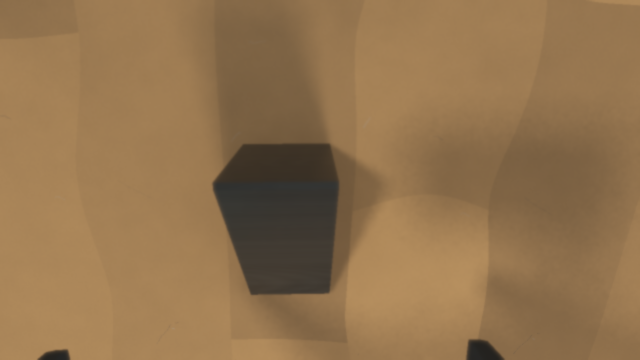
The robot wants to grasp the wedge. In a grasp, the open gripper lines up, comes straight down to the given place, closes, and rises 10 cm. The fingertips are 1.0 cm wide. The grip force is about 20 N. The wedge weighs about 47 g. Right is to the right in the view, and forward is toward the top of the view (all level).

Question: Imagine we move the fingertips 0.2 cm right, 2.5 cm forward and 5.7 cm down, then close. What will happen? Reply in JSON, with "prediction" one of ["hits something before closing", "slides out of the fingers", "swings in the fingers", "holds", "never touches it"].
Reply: {"prediction": "holds"}

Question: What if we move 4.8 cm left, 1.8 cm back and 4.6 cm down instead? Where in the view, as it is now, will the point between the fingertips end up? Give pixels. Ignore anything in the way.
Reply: (145, 310)

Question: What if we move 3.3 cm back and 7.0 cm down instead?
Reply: (289, 303)
